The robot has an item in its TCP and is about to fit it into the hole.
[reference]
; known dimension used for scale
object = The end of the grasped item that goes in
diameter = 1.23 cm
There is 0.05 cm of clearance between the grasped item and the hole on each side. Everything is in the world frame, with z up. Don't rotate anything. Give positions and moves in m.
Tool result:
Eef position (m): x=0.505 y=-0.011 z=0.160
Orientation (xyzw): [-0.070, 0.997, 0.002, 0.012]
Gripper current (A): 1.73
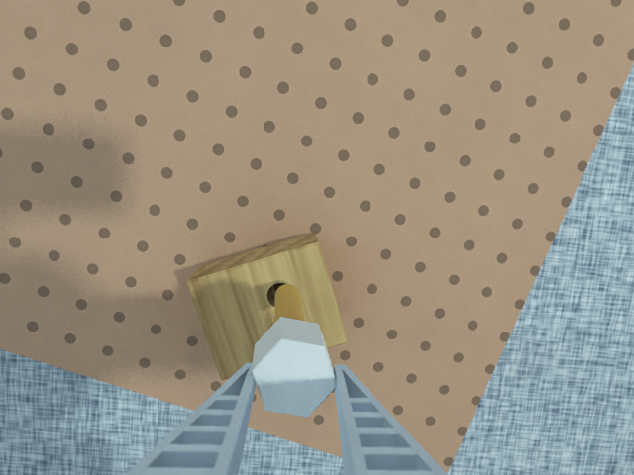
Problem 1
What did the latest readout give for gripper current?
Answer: 1.73 A
